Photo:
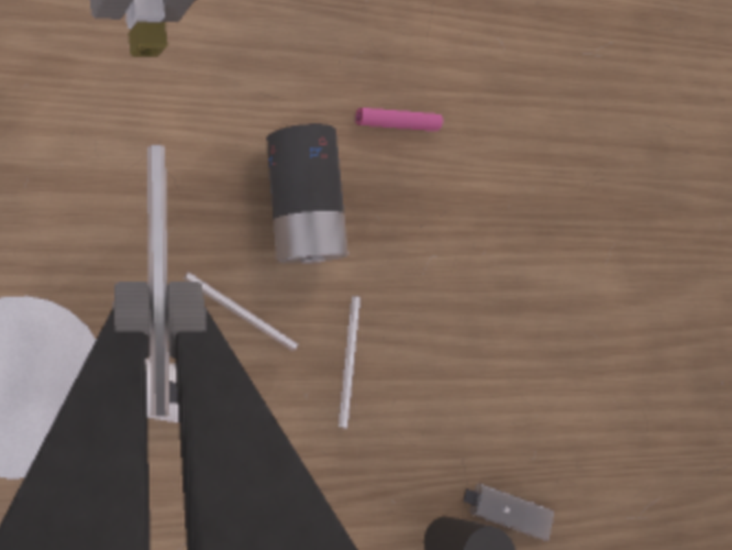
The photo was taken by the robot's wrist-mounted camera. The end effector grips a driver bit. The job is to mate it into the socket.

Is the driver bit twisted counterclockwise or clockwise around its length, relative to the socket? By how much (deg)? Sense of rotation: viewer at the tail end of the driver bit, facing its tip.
Hard to tell from this view: somewhere between 27 degrees clockwise and 30 degrees counterclockwise. I'd look again from closer, or from another side.
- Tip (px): [155, 147]
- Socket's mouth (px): [149, 52]
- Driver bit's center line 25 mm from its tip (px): [157, 249]
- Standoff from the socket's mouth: 24.0 mm
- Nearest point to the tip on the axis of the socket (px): [159, 146]
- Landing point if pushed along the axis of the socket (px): [145, 52]
